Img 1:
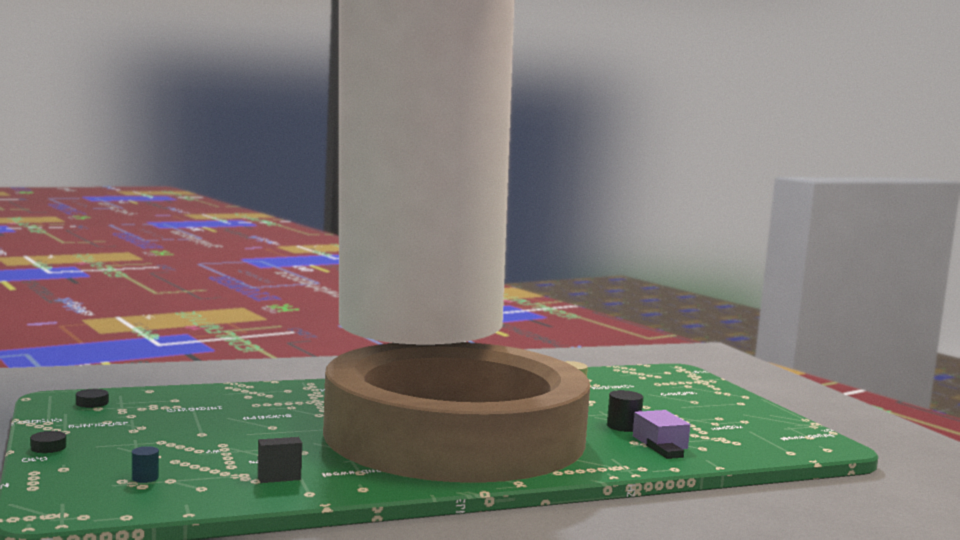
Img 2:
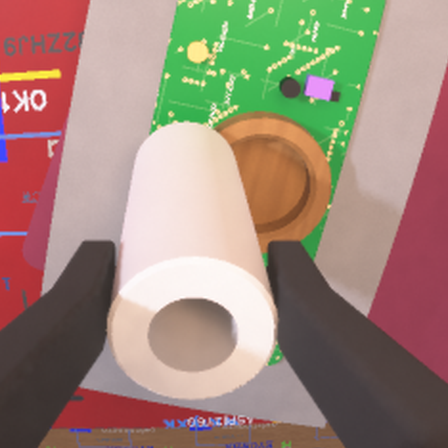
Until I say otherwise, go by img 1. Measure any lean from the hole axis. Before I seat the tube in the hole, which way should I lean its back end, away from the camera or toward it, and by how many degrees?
Away from the camera, by 3 degrees.

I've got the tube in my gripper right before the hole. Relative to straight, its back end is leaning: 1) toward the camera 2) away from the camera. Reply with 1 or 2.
1

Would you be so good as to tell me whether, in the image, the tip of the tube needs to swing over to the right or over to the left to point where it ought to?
It needs to swing 2° over to the left.

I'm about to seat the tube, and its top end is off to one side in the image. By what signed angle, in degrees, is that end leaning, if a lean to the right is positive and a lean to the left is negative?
-2°

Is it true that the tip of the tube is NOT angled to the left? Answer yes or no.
yes

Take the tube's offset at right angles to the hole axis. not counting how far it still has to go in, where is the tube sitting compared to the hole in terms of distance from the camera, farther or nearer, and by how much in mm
farther, 28 mm

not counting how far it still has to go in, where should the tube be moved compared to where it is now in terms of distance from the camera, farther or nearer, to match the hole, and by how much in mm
nearer, 28 mm

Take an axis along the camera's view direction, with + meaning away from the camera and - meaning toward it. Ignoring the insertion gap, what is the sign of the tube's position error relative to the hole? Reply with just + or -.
+

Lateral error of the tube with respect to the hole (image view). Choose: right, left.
Left

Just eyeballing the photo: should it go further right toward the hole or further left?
It should go further right.

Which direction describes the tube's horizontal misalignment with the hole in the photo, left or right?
Left
